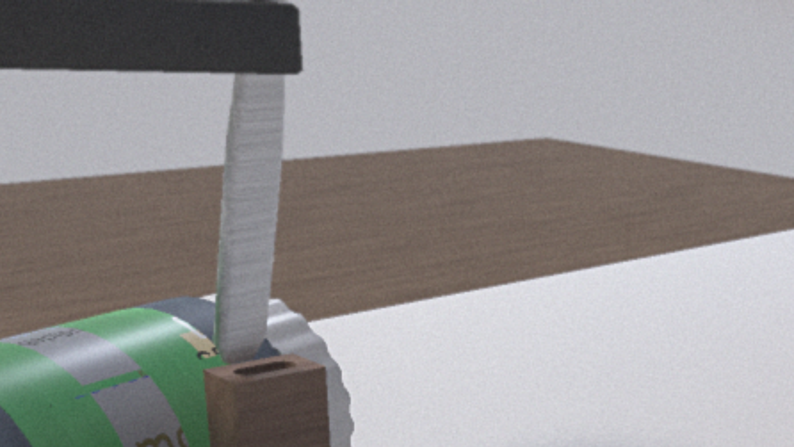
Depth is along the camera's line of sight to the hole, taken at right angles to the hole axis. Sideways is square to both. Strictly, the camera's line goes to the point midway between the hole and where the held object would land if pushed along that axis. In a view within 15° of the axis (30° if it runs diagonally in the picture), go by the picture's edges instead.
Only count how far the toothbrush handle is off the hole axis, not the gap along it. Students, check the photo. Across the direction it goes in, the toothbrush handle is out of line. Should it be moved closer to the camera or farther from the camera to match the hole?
Farther

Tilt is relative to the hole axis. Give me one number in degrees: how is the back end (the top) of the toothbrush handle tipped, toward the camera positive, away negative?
+16°

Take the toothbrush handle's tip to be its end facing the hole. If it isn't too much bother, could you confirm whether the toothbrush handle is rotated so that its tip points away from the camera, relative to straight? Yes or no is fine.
Yes

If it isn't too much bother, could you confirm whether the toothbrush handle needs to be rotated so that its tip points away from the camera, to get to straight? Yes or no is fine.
No

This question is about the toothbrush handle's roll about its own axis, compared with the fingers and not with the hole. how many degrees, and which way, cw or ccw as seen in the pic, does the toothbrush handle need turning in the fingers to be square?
29° cw

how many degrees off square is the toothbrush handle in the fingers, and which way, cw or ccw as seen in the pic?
29° ccw

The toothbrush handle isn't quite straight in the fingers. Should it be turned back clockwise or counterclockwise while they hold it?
It should be turned back clockwise, 29 degrees.

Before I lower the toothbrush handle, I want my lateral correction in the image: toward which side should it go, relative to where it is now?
The right.

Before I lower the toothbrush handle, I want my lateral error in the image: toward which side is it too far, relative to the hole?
The left.

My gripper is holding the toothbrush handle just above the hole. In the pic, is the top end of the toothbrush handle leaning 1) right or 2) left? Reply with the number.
1

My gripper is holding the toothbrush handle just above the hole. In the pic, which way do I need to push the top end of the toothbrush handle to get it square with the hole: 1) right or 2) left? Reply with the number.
2

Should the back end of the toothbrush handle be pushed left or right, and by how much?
Left, 7°
